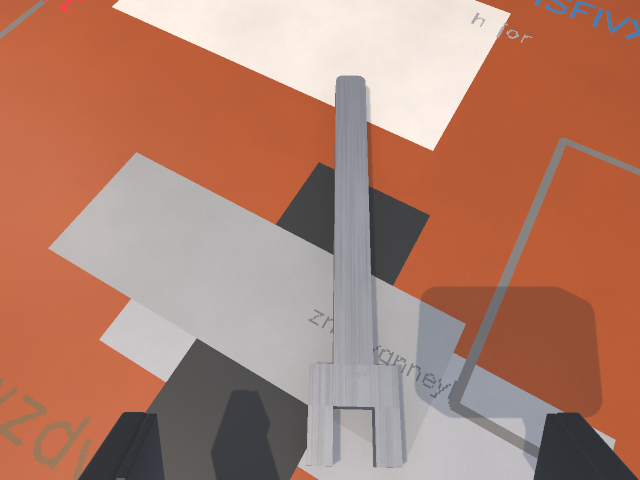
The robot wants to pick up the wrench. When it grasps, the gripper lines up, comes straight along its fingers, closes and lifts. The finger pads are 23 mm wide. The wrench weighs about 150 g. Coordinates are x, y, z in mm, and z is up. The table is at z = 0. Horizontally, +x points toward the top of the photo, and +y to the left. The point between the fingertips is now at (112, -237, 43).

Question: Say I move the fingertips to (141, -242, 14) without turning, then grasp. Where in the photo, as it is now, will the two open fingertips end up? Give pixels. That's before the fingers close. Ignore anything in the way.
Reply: (214, 355) and (497, 356)

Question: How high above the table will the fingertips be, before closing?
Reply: 14 mm

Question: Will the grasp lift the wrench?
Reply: Yes

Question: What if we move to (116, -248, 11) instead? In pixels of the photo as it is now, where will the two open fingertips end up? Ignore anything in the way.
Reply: (226, 440) and (523, 440)

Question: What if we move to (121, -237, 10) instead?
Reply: (195, 425) and (487, 425)

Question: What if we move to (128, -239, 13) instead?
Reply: (200, 398) and (491, 398)

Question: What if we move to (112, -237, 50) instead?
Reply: (153, 449) and (551, 449)
